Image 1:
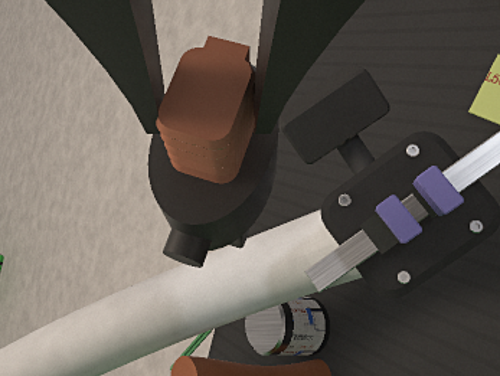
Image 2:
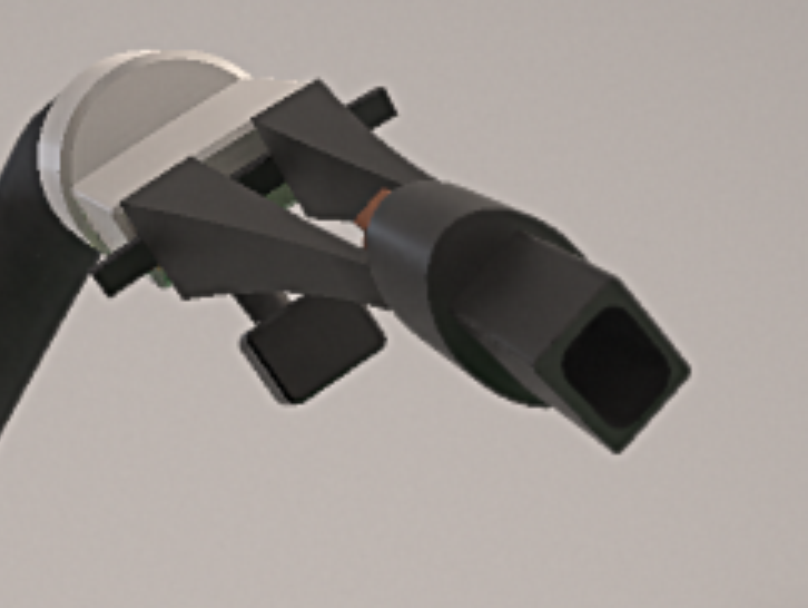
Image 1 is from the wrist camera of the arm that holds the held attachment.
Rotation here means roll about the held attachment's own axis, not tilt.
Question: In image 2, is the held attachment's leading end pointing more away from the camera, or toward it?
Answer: Toward
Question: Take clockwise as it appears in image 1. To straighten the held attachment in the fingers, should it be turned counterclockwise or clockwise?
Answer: Counterclockwise
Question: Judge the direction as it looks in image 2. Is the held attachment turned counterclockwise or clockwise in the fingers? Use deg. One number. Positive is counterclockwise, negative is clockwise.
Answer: 19
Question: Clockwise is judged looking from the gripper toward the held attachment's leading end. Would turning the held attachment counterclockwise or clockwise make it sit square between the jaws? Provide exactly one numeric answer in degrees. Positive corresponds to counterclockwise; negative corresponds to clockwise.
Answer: 19
